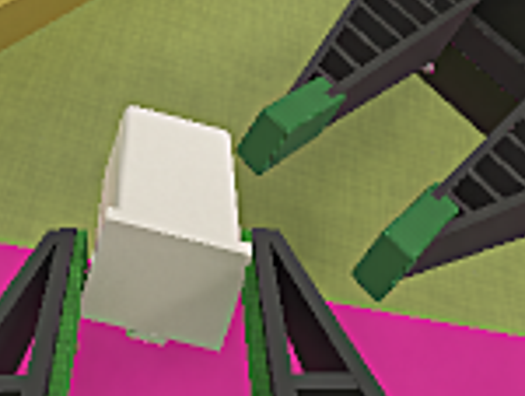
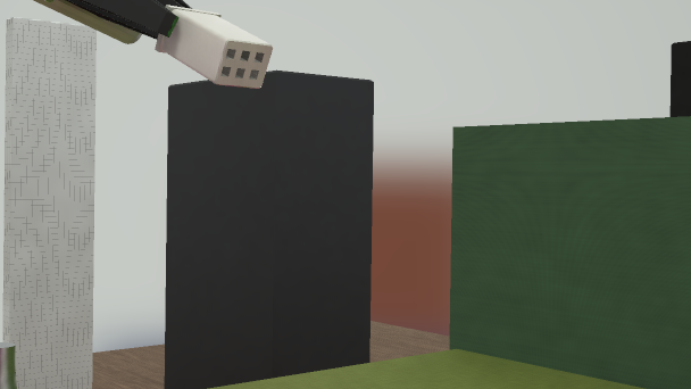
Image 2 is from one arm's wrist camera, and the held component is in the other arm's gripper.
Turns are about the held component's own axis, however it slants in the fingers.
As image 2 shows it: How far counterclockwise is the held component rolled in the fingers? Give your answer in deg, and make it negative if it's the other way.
16

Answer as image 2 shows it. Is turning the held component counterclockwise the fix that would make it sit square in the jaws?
no

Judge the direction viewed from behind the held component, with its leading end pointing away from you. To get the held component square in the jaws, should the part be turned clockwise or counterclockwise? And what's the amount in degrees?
16° counterclockwise
